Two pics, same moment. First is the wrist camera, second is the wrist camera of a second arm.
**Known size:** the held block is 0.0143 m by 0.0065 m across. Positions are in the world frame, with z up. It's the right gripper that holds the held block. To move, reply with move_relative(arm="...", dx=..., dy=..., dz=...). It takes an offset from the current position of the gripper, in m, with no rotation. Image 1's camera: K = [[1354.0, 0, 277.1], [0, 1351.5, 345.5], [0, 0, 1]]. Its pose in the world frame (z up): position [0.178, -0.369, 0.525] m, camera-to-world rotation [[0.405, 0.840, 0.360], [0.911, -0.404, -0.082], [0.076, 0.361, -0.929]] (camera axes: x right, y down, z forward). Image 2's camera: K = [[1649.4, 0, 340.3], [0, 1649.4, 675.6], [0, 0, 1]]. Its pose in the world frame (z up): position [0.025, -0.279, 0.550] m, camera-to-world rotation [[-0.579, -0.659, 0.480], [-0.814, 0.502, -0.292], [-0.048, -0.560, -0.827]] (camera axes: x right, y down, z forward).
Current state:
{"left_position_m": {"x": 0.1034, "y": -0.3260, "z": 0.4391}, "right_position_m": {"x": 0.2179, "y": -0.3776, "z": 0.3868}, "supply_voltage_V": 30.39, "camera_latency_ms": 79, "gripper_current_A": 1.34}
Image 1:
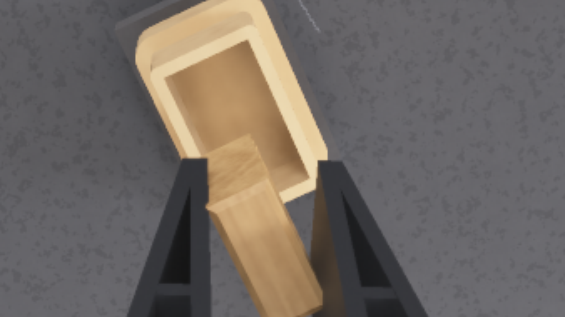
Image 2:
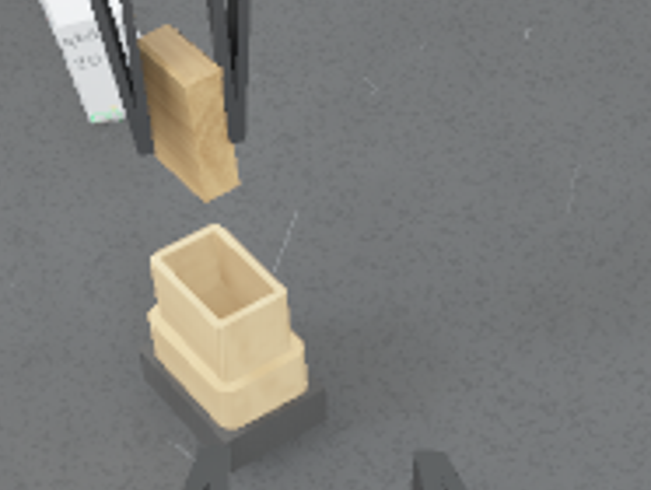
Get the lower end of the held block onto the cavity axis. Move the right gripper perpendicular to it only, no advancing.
move_relative(arm="right", dx=-0.0042, dy=0.0014, dz=0.0000)

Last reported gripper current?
1.34 A

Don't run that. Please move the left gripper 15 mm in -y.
move_relative(arm="left", dx=0.0000, dy=-0.0150, dz=0.0000)
